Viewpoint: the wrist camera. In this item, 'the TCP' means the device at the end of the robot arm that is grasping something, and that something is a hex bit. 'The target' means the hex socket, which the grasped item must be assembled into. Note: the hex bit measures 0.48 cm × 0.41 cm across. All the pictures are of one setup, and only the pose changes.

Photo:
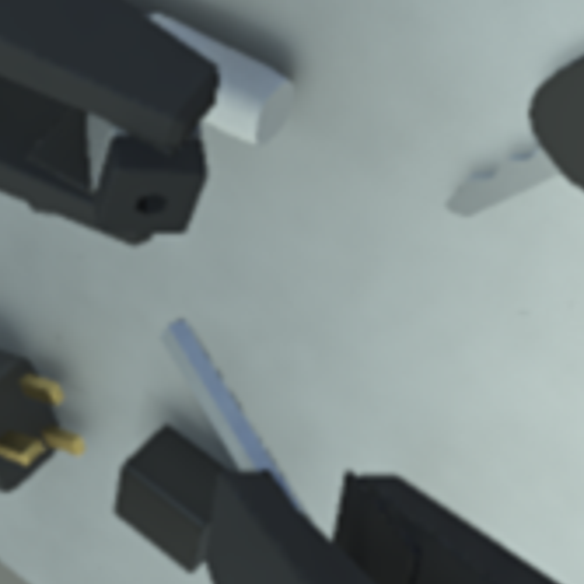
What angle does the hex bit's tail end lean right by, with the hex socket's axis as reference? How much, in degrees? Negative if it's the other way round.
+22
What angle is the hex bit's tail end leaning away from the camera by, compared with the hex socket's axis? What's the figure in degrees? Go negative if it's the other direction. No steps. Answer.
+9
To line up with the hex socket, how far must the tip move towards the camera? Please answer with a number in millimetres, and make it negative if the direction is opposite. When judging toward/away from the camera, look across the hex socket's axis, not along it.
-4.0
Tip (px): (173, 327)
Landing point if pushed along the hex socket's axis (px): (156, 186)
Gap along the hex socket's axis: 25.2 mm

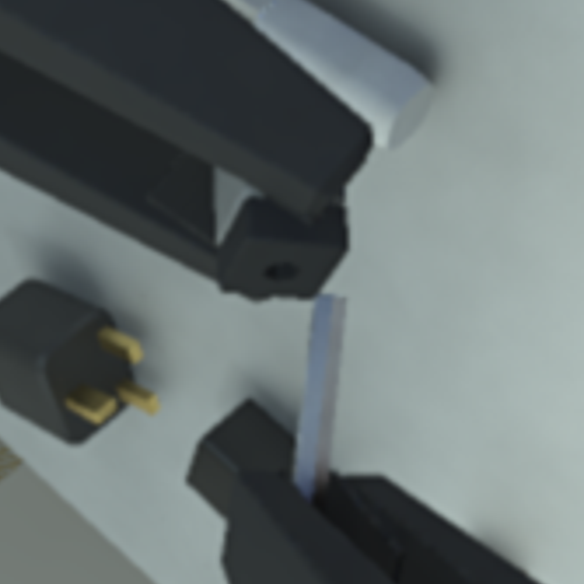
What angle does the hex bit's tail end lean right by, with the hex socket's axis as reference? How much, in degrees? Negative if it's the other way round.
-8
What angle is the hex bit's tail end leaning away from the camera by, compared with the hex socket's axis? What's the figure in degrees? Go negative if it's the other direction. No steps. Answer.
+7
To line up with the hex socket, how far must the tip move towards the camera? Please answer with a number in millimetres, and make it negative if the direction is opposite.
+1.9
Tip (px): (330, 298)
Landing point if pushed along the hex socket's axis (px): (328, 275)
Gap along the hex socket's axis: 3.7 mm

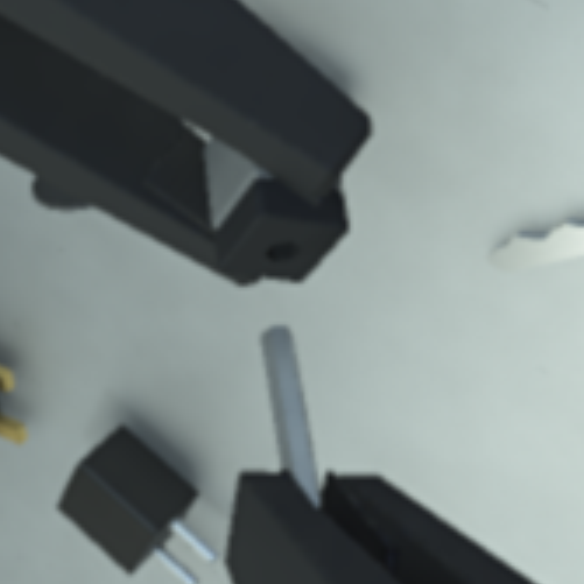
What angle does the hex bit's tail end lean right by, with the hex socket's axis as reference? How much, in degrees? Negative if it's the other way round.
+2
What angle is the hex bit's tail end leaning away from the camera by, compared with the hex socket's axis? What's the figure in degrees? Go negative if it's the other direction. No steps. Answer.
-10
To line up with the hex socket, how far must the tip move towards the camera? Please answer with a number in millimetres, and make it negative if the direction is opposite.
+3.8
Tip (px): (276, 334)
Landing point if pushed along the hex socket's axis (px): (267, 268)
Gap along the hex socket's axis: 11.3 mm

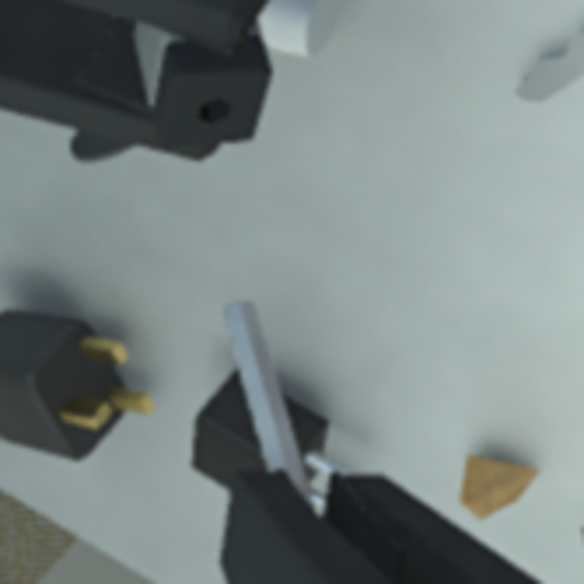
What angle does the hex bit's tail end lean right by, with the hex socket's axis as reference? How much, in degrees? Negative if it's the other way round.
+2
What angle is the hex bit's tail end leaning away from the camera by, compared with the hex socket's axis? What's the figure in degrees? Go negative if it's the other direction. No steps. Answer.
+11
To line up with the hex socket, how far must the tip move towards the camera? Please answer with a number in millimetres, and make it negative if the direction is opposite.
+7.5
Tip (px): (238, 306)
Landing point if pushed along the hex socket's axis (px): (199, 150)
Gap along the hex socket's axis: 28.3 mm

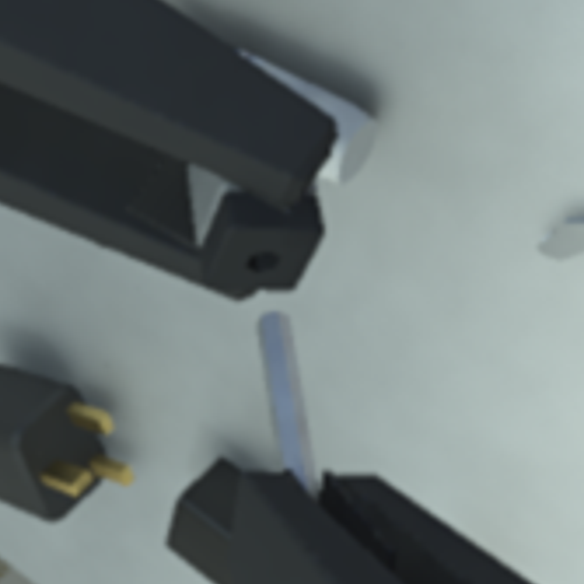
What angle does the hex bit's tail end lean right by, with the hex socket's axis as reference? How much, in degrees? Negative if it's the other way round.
0
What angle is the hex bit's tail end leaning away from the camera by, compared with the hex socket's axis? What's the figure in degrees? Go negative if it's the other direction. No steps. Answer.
0
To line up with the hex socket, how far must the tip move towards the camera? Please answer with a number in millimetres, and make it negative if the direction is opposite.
0.0
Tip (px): (272, 318)
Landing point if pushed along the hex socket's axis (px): (263, 262)
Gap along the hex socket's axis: 9.9 mm

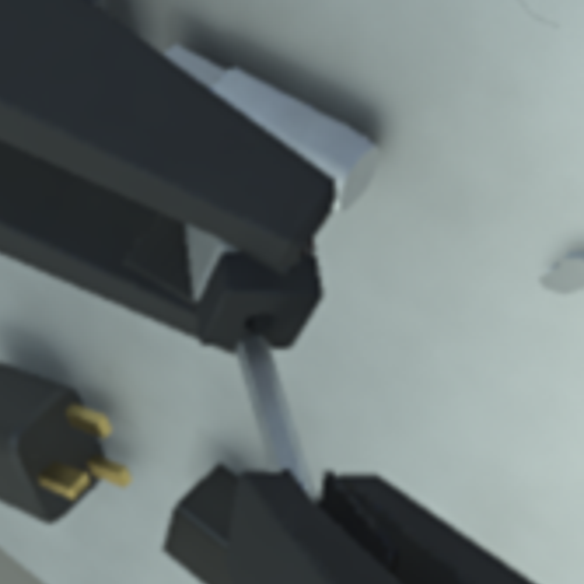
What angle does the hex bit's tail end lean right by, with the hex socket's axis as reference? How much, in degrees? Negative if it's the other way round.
+7
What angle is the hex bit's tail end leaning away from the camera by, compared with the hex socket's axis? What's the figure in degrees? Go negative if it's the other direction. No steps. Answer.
-13
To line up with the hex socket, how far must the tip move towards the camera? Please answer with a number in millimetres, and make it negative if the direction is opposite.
+3.9
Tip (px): (251, 345)
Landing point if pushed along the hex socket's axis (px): (250, 337)
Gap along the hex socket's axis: 1.2 mm

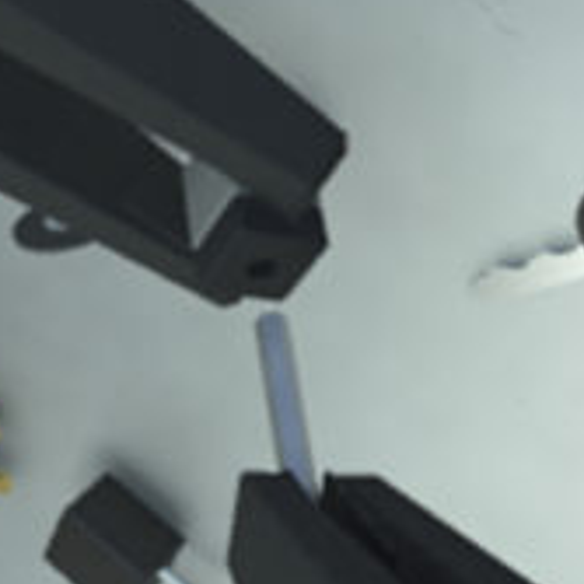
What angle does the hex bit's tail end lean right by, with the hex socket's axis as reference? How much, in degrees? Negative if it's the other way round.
0
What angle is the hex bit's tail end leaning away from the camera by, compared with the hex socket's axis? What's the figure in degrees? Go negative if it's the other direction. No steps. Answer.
0
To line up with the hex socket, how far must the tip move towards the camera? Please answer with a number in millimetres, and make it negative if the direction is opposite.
+0.2
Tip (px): (270, 319)
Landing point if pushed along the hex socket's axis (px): (262, 270)
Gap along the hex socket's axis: 8.7 mm

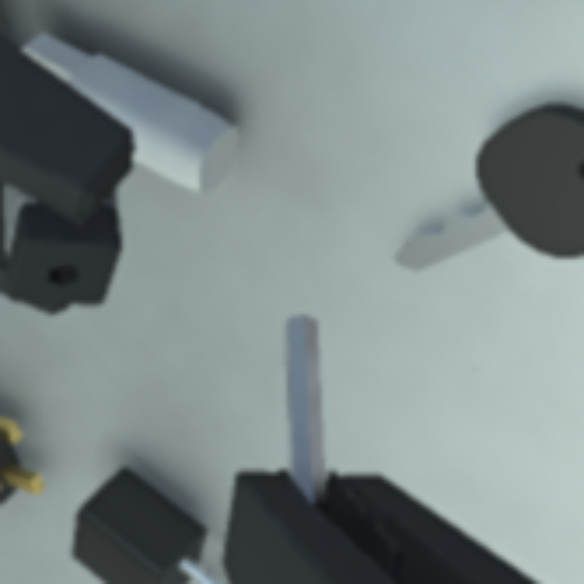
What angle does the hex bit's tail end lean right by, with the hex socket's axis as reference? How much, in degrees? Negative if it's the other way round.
-6
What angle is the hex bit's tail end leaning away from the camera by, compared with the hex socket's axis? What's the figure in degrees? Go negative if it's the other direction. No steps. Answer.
-3
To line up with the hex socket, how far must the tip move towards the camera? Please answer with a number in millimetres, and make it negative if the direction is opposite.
+10.8
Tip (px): (301, 322)
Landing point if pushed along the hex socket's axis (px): (294, 285)
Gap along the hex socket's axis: 6.4 mm
